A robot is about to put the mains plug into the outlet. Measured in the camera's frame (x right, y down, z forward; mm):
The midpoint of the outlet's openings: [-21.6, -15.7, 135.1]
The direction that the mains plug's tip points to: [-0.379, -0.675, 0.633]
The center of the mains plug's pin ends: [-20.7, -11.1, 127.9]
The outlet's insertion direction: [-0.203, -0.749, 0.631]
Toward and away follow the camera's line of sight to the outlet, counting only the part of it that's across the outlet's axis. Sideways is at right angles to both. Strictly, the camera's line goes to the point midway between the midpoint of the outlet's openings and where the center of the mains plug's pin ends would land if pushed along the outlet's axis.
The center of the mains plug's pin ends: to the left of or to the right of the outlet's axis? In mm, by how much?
left, 0.8 mm
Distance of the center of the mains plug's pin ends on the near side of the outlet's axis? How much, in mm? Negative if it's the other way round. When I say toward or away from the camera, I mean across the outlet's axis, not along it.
2.6
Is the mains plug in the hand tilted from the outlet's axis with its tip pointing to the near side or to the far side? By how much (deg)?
far side, 3°
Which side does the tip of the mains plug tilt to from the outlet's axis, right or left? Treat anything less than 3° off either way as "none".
left
